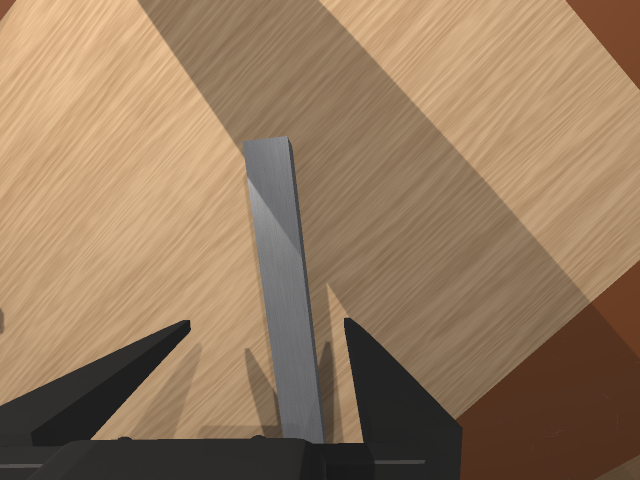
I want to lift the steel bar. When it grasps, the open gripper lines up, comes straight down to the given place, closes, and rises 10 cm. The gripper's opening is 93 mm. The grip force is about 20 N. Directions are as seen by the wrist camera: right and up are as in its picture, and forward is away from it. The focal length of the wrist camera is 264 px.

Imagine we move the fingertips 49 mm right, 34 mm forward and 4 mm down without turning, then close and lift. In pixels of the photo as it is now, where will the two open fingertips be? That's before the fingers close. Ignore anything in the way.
(280, 314) and (407, 313)

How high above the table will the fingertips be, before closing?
11 mm

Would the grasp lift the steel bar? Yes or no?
No
